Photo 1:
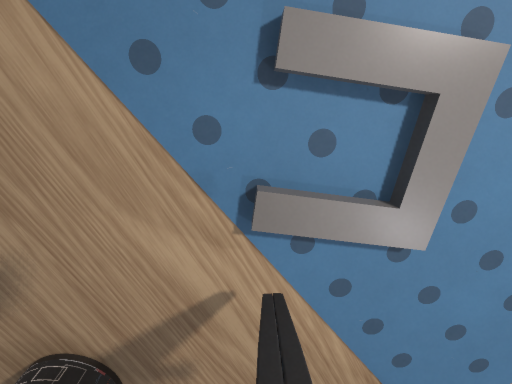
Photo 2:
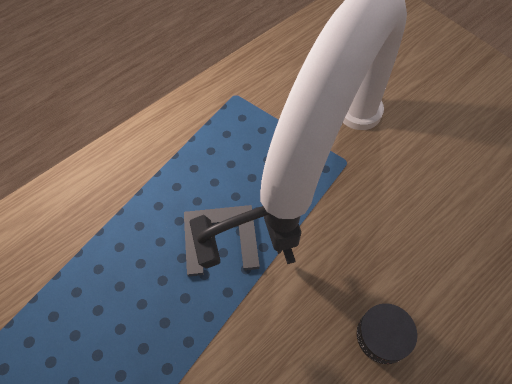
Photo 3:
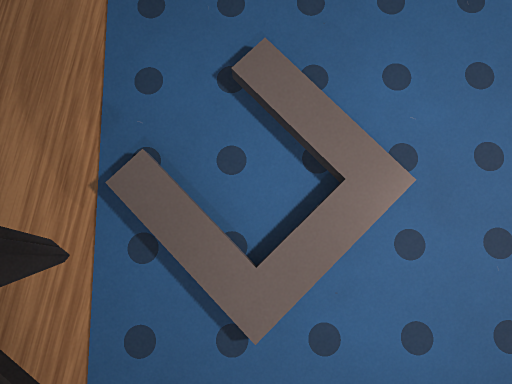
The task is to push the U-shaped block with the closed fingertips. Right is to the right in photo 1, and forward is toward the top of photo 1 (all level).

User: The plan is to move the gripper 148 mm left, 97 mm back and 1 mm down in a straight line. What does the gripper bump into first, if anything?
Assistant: The can
